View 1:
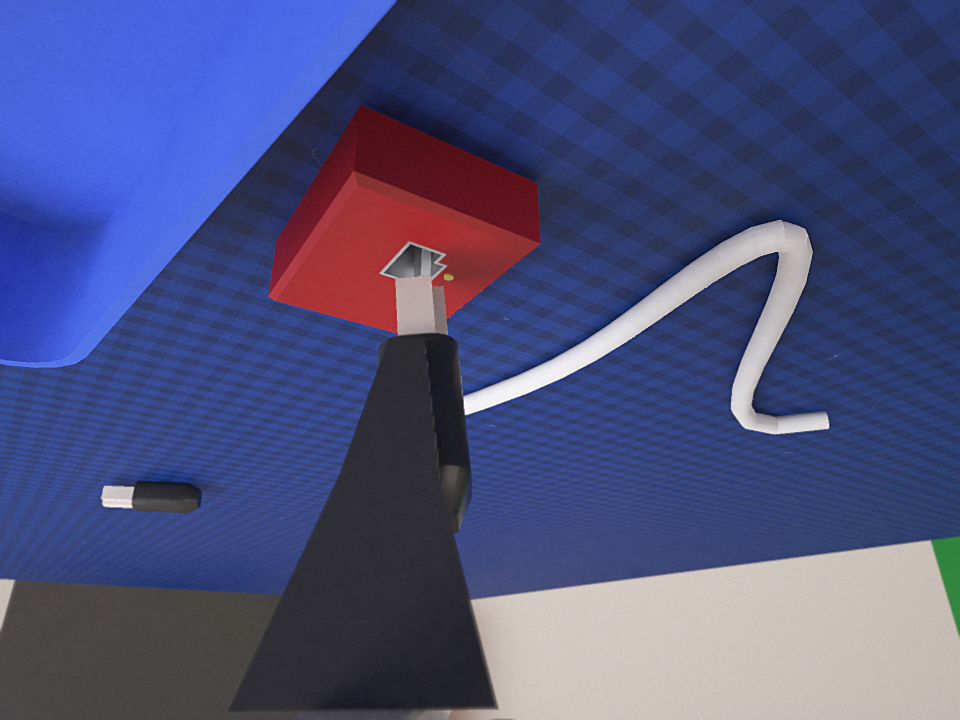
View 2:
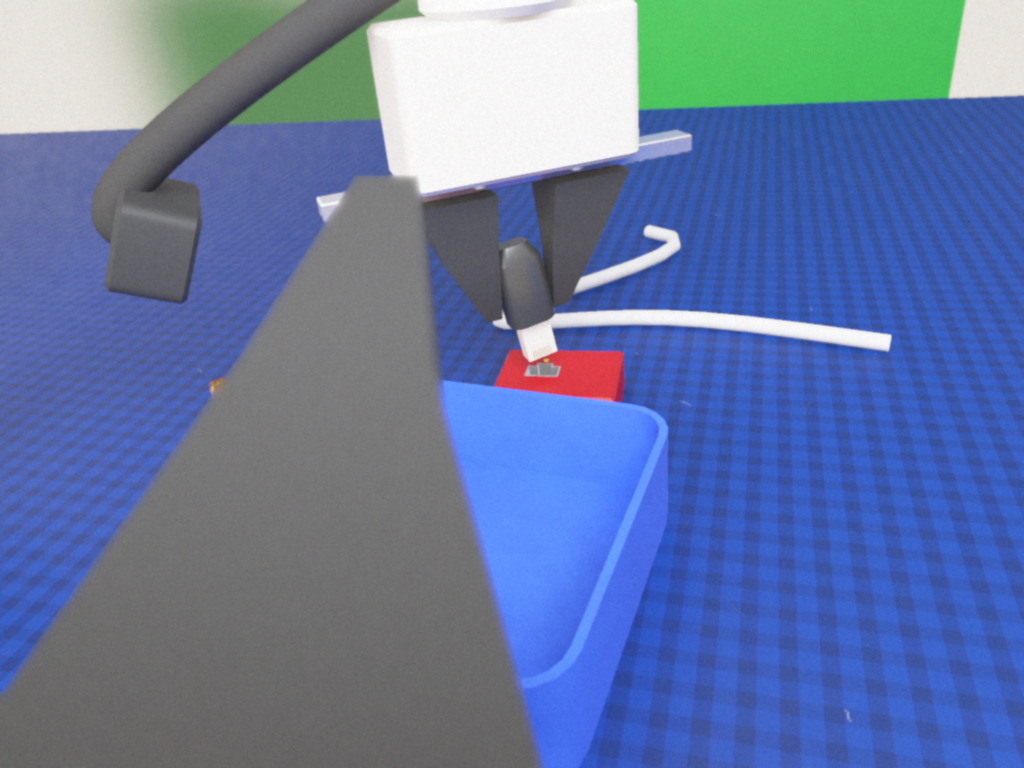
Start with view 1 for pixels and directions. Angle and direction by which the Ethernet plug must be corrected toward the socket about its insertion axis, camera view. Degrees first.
32° clockwise

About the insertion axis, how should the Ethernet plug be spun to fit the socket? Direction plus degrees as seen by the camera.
CW 32°

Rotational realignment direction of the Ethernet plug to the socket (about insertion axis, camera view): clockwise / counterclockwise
clockwise

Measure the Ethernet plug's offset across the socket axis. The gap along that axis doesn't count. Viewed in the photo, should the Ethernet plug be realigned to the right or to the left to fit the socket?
Left

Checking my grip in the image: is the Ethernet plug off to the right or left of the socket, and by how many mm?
Right, 1 mm

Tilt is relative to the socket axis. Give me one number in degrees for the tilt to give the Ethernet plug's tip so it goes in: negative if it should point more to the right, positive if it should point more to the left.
-5°

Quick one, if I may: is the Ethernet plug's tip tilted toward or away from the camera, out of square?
Away

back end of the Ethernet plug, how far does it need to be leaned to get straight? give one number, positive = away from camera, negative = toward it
+9°

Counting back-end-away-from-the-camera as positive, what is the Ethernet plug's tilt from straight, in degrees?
-9 degrees
